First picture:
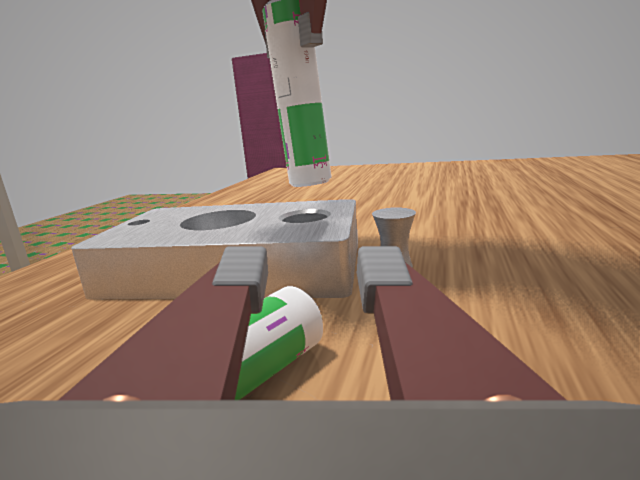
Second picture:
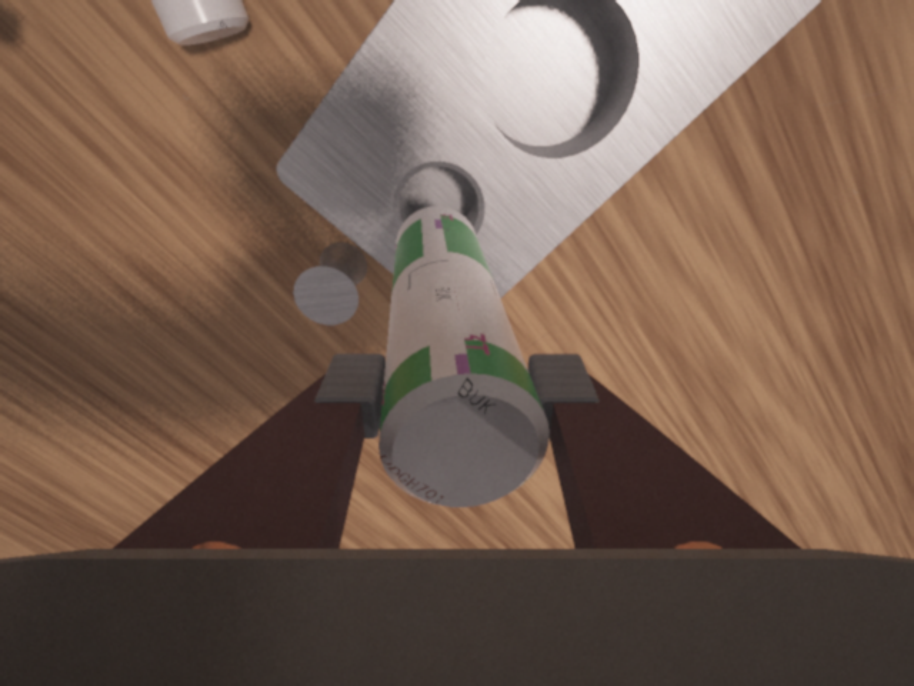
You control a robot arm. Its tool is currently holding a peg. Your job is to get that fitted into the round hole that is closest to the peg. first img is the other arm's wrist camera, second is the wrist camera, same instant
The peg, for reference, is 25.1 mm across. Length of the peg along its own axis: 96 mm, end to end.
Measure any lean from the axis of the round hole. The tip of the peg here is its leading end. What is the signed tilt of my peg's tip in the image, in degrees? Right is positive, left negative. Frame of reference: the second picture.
-4.5°
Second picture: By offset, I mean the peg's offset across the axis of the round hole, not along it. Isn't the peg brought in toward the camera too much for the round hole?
No
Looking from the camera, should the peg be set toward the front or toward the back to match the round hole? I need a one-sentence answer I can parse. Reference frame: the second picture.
It should be set toward the front.
